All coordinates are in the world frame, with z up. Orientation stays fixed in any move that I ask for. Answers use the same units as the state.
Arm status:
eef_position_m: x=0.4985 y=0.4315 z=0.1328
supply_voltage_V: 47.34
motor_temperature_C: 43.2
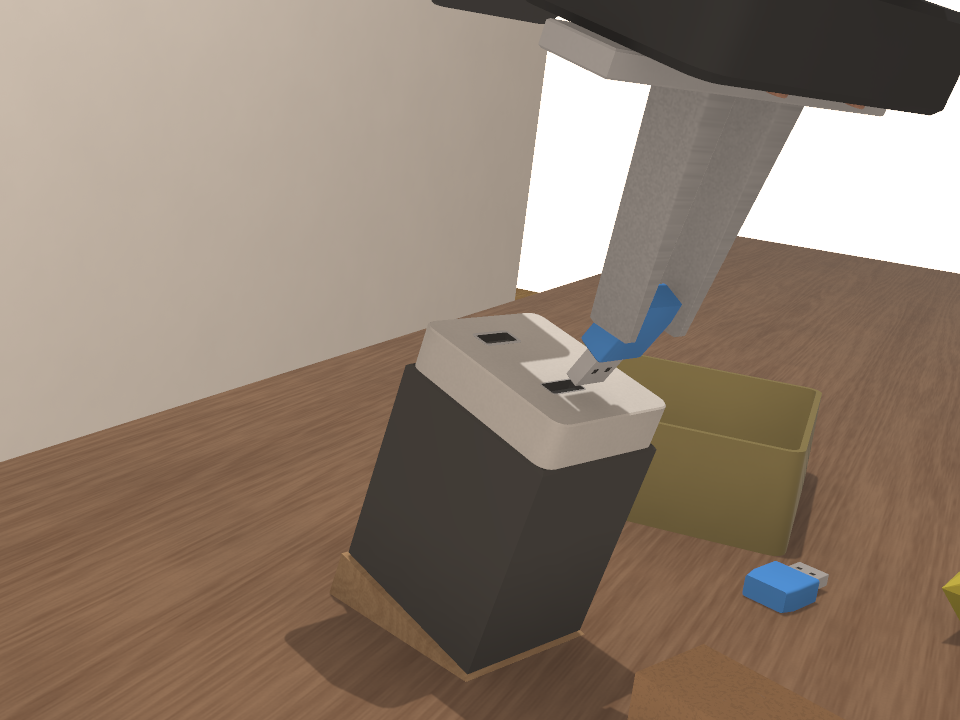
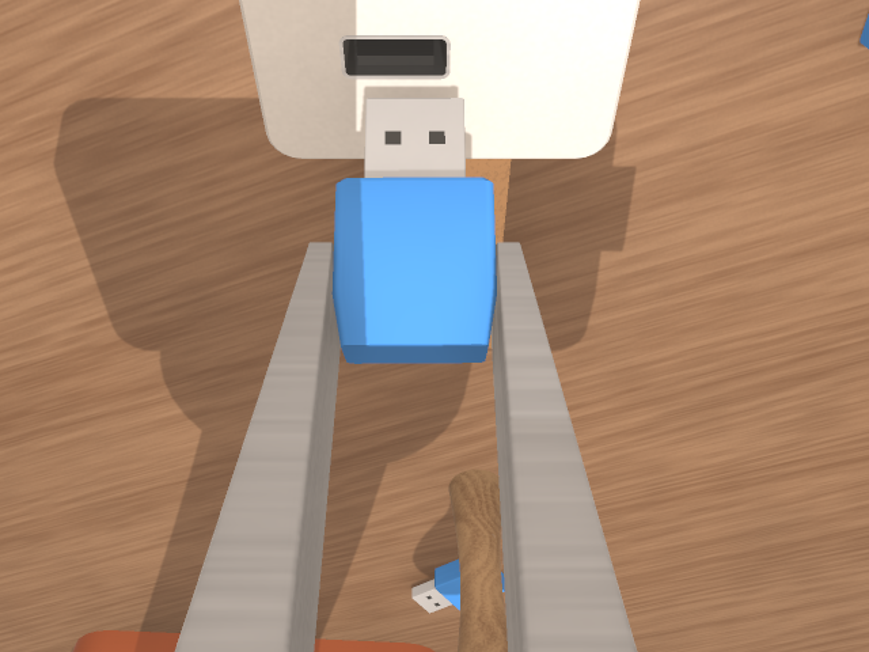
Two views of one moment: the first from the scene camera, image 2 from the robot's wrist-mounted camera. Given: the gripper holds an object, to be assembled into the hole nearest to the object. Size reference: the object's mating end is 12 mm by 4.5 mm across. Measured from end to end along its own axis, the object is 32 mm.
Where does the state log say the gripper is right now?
x=0.4985 y=0.4315 z=0.1328
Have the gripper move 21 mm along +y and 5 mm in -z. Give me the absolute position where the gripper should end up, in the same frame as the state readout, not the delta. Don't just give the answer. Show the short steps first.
Now at x=0.4985 y=0.4315 z=0.1328
Move by x=0.0000 y=0.0210 z=-0.0050
x: 0.4985 + 0.0000 = 0.4985
y: 0.4315 + 0.0210 = 0.4525
z: 0.1328 - 0.0050 = 0.1278
=> x=0.4985 y=0.4525 z=0.1278
